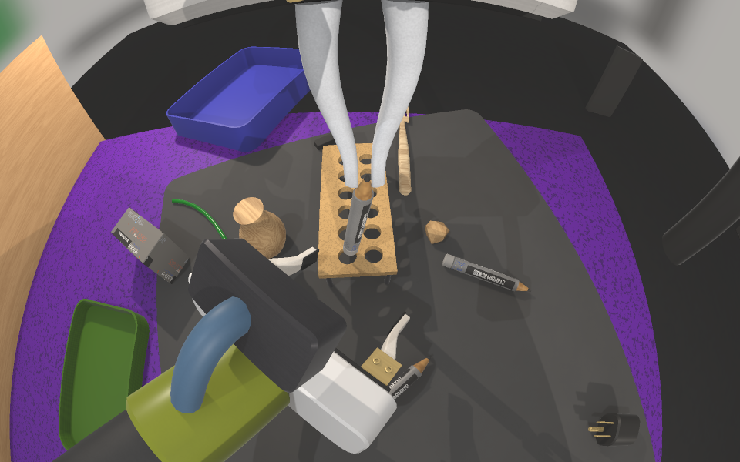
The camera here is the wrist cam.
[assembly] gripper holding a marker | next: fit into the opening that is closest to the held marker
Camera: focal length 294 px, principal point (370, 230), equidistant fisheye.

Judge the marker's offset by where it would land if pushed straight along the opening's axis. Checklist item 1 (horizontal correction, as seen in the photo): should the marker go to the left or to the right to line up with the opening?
Left
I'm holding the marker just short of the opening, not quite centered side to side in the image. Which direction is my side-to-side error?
Rightward.
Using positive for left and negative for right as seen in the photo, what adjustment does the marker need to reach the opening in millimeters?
+2.9 mm
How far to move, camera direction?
2.4 mm toward the camera.
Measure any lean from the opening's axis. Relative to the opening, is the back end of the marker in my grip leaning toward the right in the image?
Yes
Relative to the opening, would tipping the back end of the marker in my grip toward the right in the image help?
No
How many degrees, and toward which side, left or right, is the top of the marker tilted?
8.5 degrees, right
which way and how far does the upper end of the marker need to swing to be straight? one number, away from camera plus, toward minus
+3.2°
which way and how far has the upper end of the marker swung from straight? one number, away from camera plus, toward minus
-3.2°
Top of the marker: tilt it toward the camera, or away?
Away
